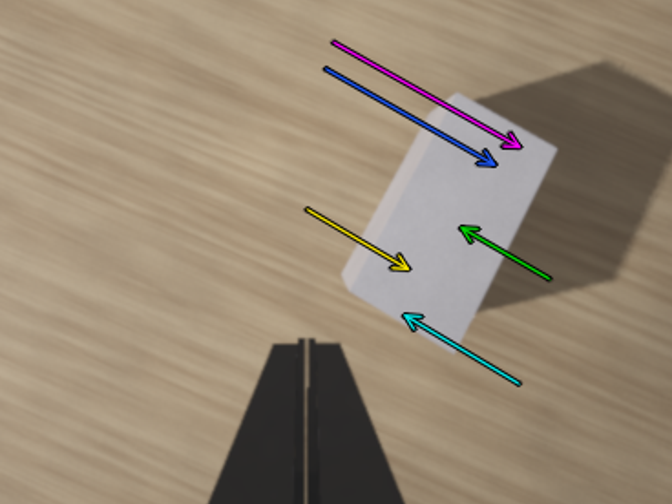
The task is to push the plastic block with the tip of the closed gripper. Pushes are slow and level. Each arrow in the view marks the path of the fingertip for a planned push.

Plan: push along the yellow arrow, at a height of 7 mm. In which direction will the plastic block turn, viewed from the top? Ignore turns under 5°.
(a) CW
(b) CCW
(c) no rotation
b
